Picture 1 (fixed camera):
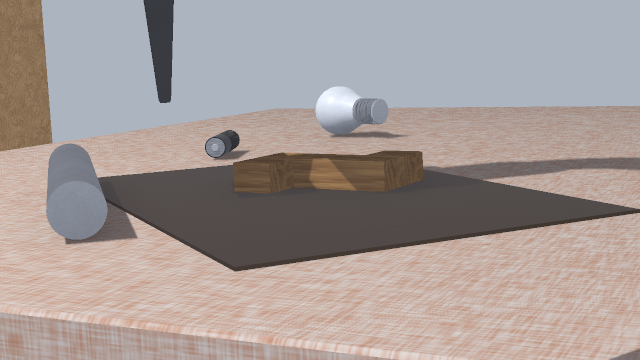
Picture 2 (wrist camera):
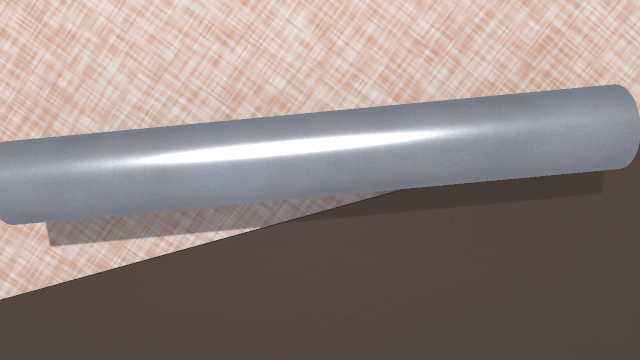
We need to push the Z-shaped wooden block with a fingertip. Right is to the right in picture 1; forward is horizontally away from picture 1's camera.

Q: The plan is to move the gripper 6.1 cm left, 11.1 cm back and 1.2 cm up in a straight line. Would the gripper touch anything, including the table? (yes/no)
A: no
